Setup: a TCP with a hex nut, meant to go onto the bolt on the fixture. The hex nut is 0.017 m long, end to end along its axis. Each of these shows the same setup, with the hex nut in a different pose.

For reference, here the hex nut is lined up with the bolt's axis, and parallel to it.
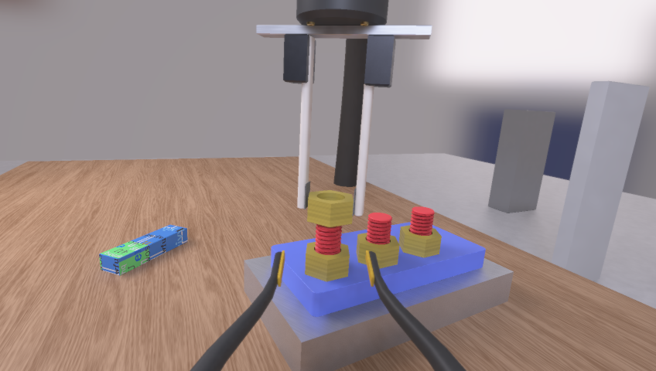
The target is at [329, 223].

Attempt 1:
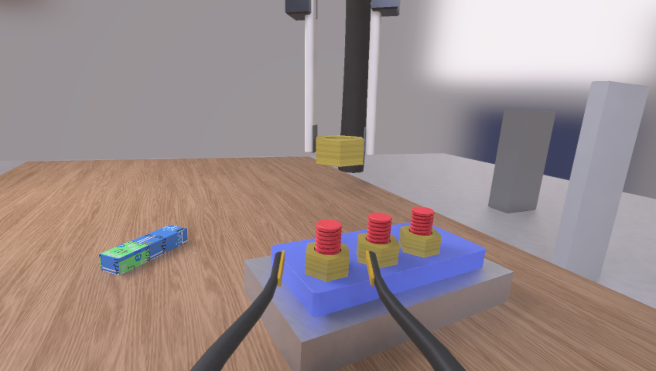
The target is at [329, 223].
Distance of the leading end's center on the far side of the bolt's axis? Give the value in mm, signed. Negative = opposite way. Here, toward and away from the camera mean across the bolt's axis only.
-2.1
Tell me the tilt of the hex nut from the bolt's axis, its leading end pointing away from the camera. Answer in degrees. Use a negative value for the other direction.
0
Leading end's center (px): [339, 162]
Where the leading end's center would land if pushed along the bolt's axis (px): [335, 225]

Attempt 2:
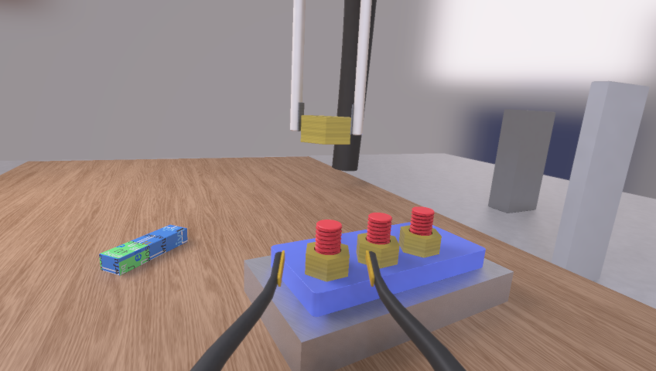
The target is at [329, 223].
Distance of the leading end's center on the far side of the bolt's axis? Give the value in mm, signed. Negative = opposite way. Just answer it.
-8.3
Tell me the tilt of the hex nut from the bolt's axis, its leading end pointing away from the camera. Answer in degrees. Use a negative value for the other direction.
-1
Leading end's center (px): [325, 141]
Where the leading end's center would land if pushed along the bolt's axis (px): [320, 227]

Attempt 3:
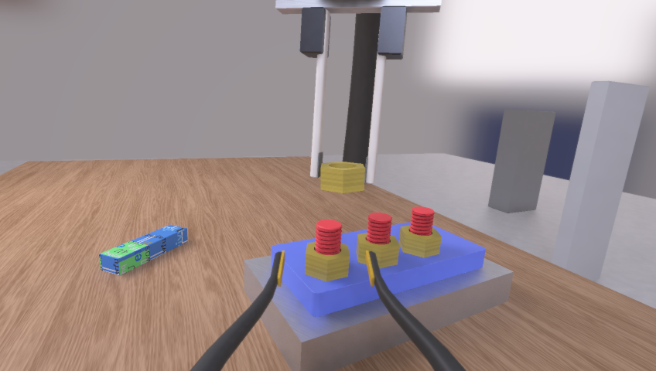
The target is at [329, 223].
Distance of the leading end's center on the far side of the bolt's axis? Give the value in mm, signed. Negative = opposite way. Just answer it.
13.2
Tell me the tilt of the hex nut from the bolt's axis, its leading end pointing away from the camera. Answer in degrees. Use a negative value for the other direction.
0
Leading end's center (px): [342, 187]
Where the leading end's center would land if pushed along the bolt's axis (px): [339, 218]

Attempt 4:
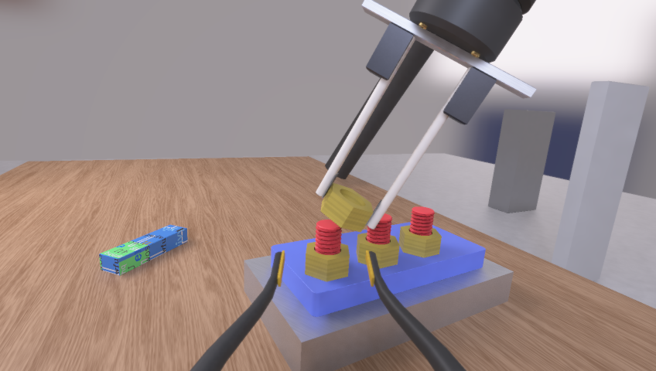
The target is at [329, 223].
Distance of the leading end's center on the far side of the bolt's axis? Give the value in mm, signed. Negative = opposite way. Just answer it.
-6.0
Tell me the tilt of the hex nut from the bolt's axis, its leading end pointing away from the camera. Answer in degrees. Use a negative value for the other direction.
5
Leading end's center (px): [340, 216]
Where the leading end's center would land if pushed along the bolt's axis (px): [340, 227]

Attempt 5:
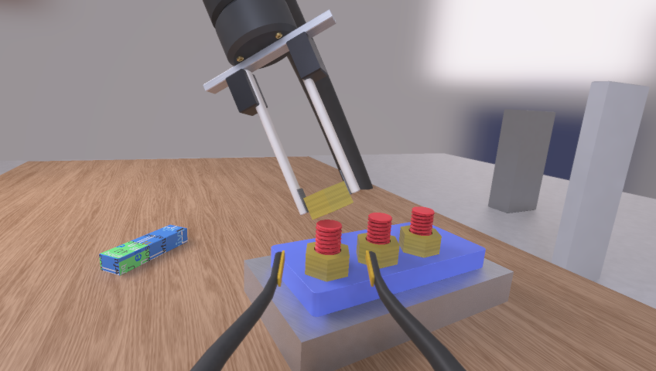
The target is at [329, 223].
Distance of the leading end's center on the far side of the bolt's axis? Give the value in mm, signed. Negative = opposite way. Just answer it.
2.4
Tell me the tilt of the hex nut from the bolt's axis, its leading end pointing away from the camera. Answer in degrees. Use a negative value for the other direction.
-16
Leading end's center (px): [333, 210]
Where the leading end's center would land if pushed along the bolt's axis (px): [332, 222]

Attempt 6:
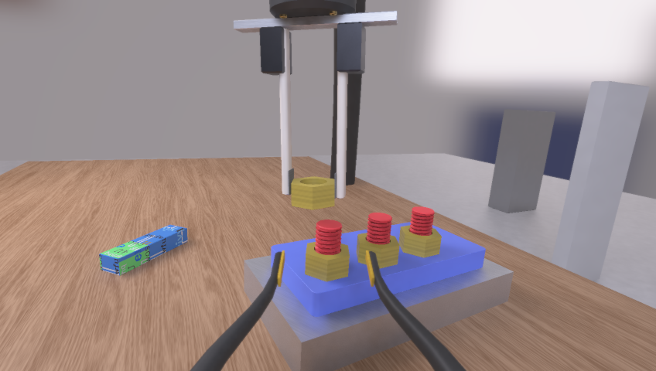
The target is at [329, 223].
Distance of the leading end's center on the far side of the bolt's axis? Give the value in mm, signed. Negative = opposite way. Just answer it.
12.6
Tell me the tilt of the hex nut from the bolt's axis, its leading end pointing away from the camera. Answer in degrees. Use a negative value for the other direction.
0
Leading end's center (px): [313, 202]
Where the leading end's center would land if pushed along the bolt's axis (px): [312, 217]

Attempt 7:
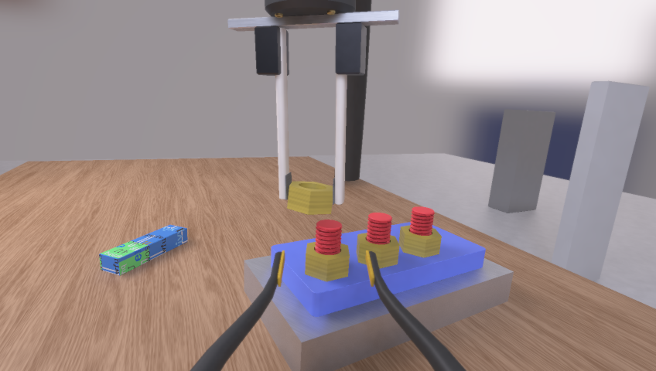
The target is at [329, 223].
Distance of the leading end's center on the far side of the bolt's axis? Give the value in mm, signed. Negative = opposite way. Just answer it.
5.1
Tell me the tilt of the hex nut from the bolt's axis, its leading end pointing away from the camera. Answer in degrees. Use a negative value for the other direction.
-3
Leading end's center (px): [309, 208]
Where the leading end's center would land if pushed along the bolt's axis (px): [309, 220]
